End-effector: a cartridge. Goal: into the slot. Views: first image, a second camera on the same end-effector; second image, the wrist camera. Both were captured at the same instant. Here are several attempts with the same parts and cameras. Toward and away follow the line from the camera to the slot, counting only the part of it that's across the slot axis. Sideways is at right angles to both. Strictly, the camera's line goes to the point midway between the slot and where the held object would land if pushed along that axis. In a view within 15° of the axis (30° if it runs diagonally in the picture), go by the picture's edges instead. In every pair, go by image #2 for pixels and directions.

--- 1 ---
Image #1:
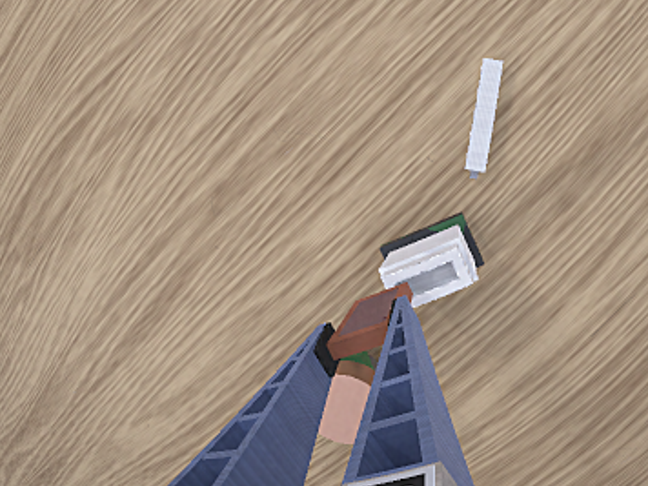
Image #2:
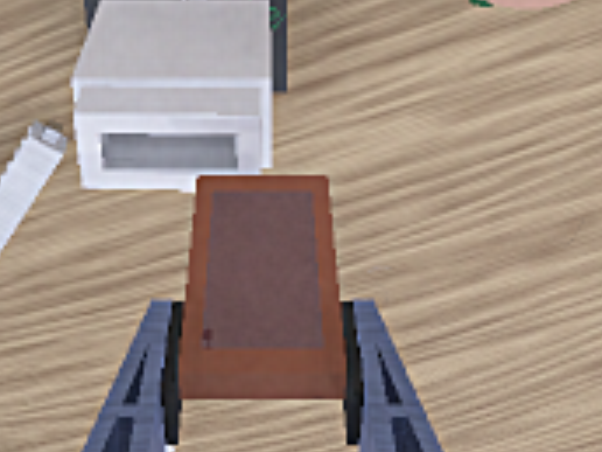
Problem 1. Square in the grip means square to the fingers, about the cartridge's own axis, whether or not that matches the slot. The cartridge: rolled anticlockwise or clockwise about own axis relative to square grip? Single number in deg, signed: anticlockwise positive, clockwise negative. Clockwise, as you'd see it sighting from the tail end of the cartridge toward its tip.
0
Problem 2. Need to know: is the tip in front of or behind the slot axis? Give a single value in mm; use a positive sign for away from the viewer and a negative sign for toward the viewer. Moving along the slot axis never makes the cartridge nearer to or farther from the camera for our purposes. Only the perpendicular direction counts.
+0.4
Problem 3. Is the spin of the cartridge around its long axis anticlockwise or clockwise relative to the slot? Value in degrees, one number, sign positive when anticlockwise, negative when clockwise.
0
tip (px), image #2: (262, 189)
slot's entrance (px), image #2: (168, 154)
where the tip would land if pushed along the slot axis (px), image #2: (262, 163)

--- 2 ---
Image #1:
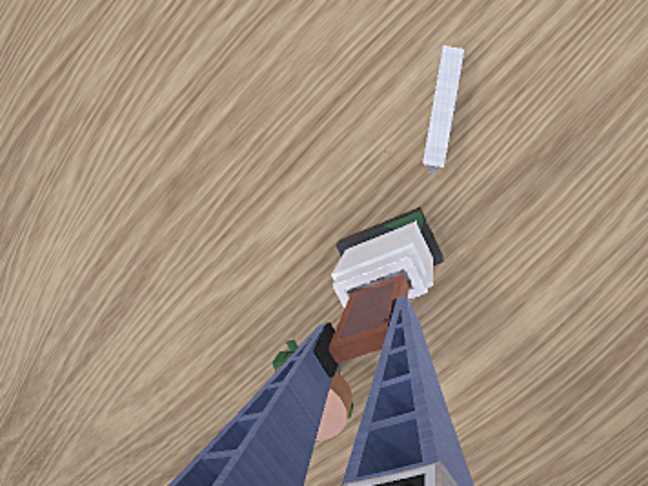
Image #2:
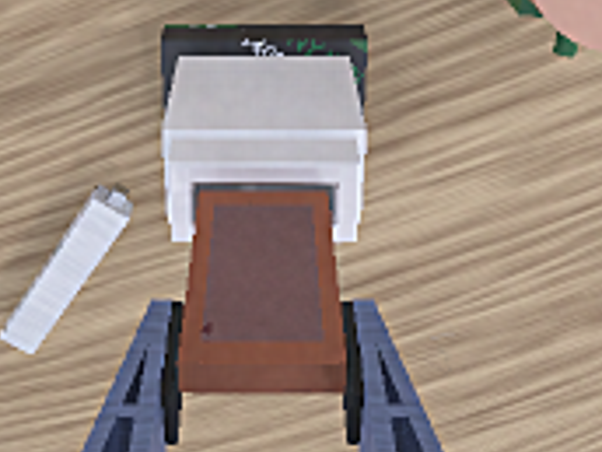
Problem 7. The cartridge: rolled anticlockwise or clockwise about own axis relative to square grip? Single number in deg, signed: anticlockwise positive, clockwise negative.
0
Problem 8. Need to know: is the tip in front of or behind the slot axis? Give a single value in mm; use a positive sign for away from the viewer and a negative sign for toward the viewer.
-0.1
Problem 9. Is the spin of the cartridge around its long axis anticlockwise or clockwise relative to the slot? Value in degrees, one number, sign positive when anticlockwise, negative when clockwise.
0
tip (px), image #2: (263, 205)
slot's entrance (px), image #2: (264, 205)
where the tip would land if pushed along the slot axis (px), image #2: (263, 204)

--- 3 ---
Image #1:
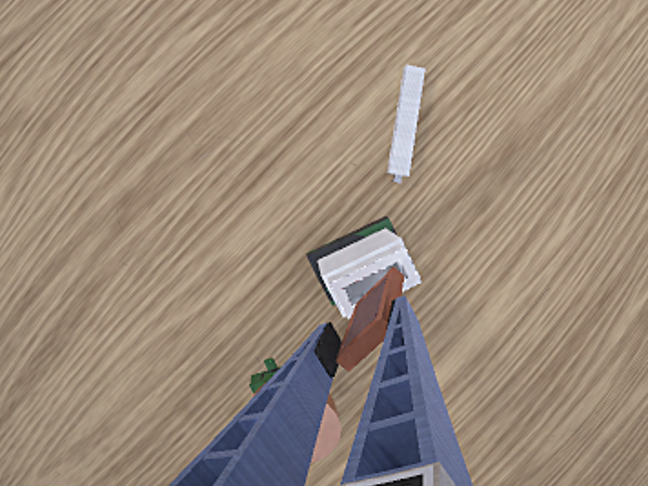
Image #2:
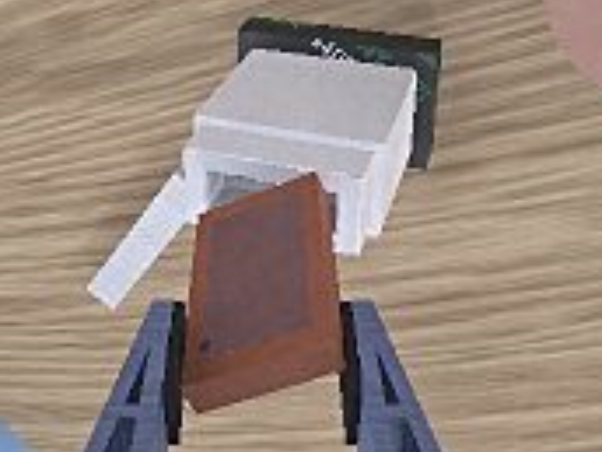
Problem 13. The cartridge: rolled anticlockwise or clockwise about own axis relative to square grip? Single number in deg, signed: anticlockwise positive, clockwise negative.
+24
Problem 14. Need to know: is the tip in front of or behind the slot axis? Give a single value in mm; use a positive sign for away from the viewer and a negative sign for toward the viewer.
-1.8
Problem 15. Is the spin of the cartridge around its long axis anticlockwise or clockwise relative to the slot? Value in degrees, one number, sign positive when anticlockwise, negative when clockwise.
+24
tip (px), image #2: (262, 205)
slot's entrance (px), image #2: (270, 202)
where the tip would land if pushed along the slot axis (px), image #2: (269, 194)

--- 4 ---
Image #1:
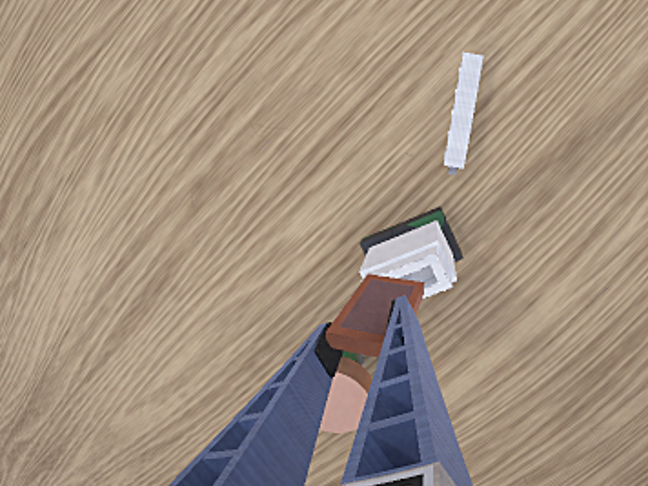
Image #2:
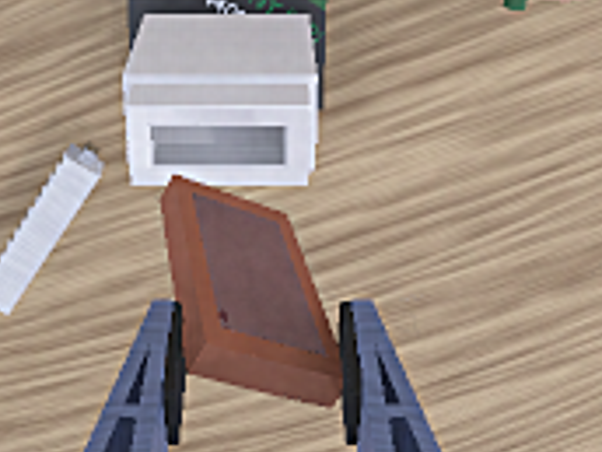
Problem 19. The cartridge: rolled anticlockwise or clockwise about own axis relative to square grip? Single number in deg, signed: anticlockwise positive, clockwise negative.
-28
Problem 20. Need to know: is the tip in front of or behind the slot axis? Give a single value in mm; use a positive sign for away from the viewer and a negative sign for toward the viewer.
+6.6
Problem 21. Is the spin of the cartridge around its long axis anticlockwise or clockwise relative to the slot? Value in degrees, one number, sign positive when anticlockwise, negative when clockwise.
-28
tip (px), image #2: (224, 207)
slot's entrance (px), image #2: (218, 147)
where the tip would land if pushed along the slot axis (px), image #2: (226, 175)

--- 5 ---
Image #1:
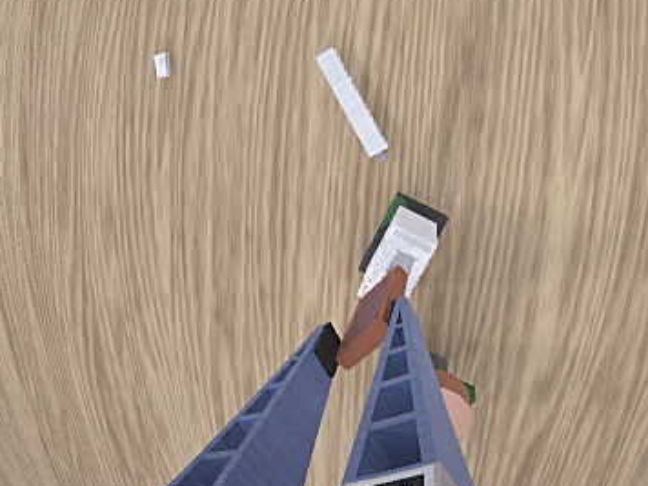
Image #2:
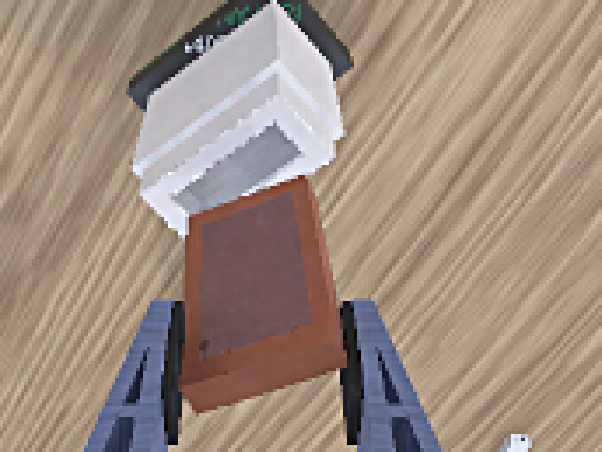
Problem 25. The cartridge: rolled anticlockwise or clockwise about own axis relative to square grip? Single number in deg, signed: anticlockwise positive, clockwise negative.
+22
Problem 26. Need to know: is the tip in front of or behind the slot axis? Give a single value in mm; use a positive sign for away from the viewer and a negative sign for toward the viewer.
+1.5
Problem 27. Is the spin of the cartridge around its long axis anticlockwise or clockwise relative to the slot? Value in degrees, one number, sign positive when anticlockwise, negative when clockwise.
-17
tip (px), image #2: (252, 208)
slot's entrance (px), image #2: (235, 177)
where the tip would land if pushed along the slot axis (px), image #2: (252, 183)
